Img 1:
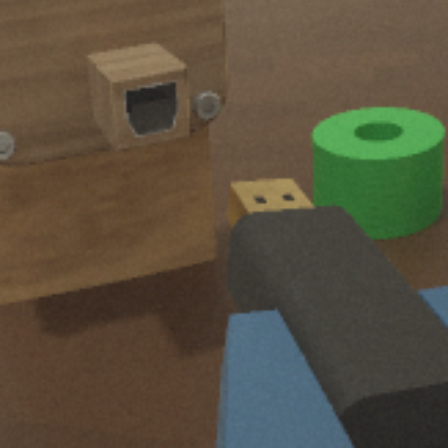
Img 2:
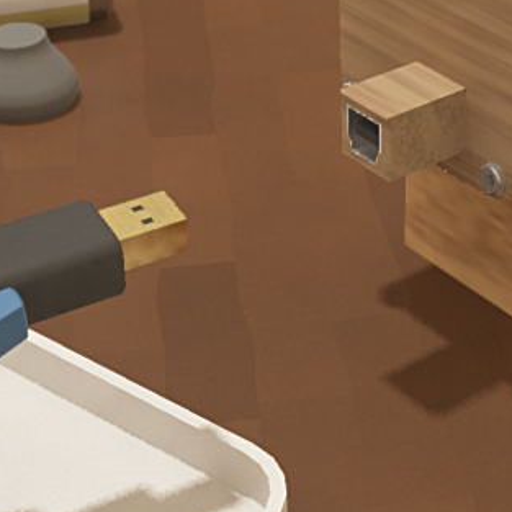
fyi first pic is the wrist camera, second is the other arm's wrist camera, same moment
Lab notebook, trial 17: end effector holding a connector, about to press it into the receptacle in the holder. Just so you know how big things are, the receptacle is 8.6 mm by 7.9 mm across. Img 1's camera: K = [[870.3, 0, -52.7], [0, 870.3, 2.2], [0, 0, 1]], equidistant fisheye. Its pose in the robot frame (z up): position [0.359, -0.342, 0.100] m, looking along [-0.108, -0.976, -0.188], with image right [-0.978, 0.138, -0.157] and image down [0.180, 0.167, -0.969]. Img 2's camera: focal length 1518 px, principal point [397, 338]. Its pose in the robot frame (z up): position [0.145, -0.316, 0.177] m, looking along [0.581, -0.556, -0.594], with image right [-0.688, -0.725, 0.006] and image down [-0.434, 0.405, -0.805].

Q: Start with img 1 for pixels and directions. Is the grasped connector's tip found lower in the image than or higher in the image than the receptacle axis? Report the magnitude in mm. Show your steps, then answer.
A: Tip at [257, 206], receptacle at [152, 109]
Gap along the axis ≈ 39.0 mm
Pushed straight in, it lands at [164, 113]
Its miss has a component of 4.1 px toward the bottom of the picture
Scale that way ≈ 5.84 px/mm
Offset = 4.1 / 5.84 = 0.7 mm
=> Lower, 0.7 mm

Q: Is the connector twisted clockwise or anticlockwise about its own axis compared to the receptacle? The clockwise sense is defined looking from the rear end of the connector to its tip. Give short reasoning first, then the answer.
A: Across its tip, its midline runs from [227, 208] to [287, 204]
Matched to the receptacle, that would run from [226, 212] to [287, 200]
So it's rolled about 7° clockwise
=> Clockwise

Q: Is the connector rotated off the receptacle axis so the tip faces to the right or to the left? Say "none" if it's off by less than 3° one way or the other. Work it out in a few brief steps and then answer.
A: Tip at [257, 206]
30 mm back along its center line: [343, 337]
If it were straight, that would be at [375, 327]
The difference has a component of 29.5 px to the left
At about 9.05 px/mm, that's 29.5 / 9.05 = 3.3 mm
Its rear end leans asin(3.3 / 30) = 6° that way, so its tip points to the right
=> Right

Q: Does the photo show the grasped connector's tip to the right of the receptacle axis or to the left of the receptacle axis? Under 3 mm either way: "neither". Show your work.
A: Tip at [257, 206], receptacle at [152, 109]
Gap along the axis ≈ 39.0 mm
Pushed straight in, it lands at [164, 113]
Its miss has a component of 12.8 px to the right
Scale that way ≈ 5.79 px/mm
Offset = 12.8 / 5.79 = 2.2 mm
=> neither

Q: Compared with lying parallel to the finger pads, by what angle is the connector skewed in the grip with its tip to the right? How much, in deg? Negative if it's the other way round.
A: 1
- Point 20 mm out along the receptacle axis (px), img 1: [192, 151]
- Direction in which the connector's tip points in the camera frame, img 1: [0.04, -0.20, 0.98]
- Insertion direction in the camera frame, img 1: [-0.07, -0.18, 0.98]
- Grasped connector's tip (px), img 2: [176, 222]
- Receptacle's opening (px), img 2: [363, 136]
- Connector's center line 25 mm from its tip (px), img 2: [25, 271]
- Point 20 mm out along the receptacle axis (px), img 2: [267, 173]
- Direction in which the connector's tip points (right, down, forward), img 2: [0.84, -0.32, 0.44]
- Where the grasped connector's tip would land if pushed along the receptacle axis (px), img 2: [371, 146]
